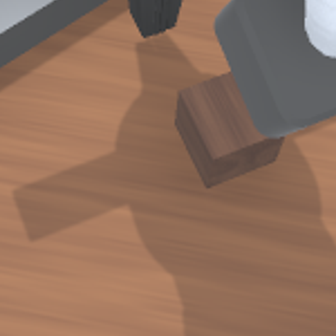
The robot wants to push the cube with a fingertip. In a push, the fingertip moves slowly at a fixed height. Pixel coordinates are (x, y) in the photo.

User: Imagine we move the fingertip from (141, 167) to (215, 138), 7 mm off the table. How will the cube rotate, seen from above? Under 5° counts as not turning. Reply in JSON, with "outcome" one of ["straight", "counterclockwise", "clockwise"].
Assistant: {"outcome": "straight"}

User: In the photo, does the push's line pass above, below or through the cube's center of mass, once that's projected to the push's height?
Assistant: Through it

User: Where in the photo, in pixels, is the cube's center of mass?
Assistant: (228, 127)

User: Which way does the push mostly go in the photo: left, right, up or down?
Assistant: right
